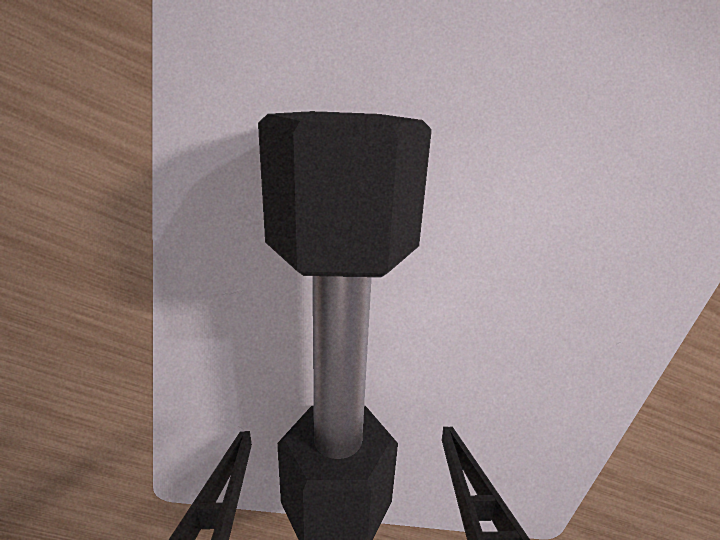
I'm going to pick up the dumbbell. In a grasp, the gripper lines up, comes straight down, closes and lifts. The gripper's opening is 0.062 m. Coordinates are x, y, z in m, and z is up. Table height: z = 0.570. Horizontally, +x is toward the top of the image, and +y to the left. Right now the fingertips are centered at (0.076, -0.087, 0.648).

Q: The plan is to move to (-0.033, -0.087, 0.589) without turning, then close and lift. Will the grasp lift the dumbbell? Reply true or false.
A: false

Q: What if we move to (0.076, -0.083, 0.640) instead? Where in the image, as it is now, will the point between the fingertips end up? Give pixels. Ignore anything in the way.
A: (335, 417)

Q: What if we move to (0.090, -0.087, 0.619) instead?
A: (346, 348)

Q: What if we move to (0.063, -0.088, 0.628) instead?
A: (349, 421)
